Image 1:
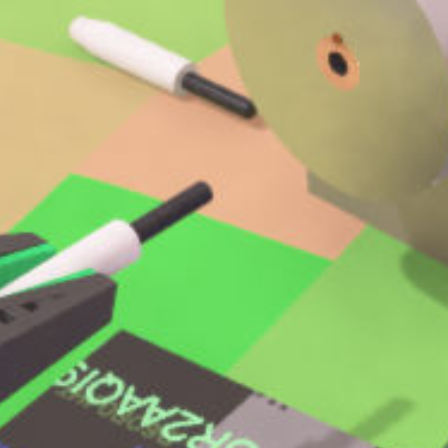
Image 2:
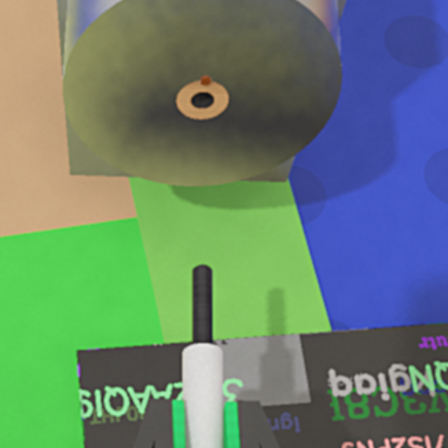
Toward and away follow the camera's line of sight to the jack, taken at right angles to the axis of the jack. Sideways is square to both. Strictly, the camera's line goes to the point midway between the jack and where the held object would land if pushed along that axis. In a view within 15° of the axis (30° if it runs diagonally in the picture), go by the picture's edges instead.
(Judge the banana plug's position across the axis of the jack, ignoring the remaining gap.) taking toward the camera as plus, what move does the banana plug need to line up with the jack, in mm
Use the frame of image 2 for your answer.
+8.2 mm

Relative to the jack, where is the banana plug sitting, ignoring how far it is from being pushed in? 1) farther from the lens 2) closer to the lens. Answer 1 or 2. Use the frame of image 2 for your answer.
1
